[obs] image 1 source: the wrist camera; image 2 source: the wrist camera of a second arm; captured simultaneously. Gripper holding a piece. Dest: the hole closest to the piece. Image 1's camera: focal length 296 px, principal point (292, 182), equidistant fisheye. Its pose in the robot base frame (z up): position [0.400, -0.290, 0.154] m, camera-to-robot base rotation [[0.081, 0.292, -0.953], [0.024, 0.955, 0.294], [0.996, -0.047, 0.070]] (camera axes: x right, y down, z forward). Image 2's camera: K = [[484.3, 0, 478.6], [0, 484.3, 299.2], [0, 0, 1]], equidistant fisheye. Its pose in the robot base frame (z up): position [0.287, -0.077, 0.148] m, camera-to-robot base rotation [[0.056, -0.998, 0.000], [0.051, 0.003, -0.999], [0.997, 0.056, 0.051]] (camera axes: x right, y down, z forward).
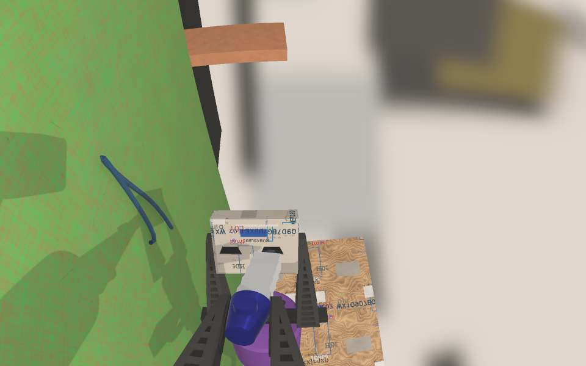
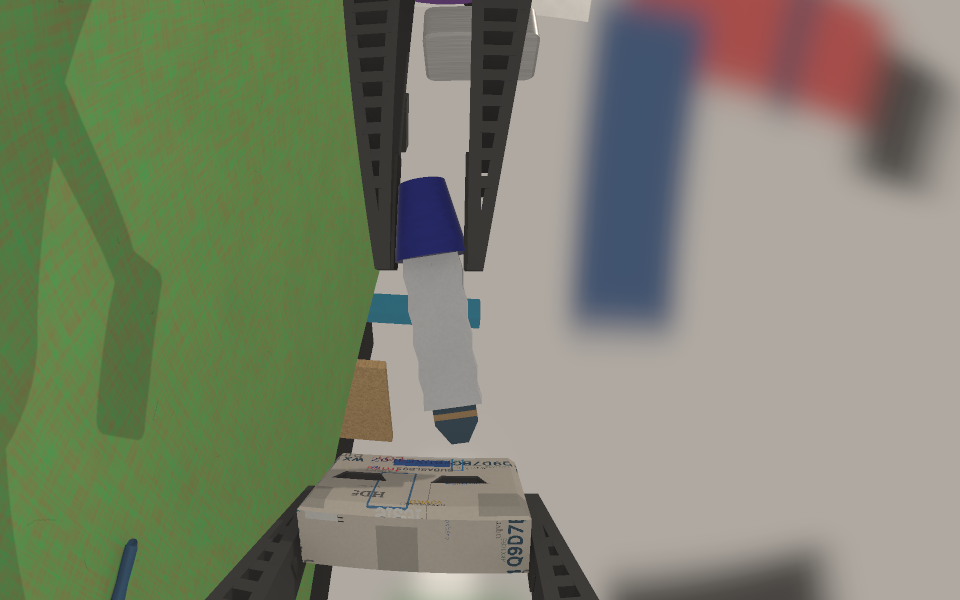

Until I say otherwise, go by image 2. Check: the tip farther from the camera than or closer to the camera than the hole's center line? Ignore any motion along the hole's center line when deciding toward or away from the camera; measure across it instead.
Farther
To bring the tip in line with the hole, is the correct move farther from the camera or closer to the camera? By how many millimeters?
Closer, 4.9 mm
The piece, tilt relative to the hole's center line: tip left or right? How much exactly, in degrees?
Right, 9 degrees
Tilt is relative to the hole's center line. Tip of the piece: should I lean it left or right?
Left.
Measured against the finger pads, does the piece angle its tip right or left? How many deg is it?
Right, 9 degrees
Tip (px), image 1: (271, 250)
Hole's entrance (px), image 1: (271, 250)
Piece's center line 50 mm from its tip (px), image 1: (251, 305)
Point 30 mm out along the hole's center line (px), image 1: (270, 278)
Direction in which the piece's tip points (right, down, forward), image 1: [0.12, -0.29, 0.95]
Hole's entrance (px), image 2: (459, 479)
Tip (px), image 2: (460, 442)
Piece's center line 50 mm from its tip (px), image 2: (431, 255)
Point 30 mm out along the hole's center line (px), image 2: (460, 367)
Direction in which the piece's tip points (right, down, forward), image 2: [0.15, 0.99, 0.01]
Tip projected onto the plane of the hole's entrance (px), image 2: (460, 473)
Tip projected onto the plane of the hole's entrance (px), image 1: (271, 243)
